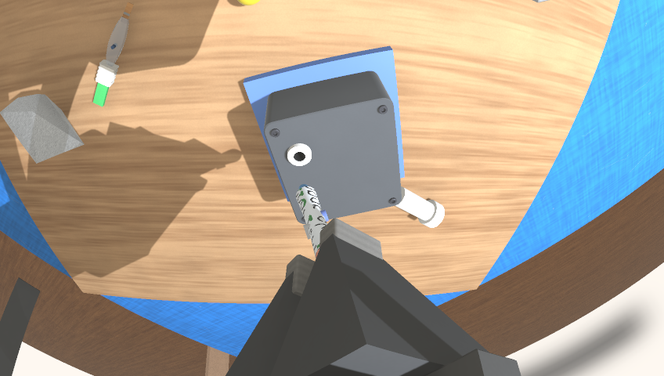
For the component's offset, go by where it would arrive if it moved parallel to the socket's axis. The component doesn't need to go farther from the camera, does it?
No, it doesn't.
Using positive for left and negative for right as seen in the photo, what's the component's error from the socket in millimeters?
-1.2 mm
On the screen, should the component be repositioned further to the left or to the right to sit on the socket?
It should be repositioned further to the left.
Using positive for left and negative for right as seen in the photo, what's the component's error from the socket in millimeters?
-1.2 mm
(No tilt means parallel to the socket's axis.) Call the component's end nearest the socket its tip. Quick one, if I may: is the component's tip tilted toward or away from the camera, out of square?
Away
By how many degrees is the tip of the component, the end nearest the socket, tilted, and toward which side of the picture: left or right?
8° to the left
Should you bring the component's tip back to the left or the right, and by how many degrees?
The right, 8°
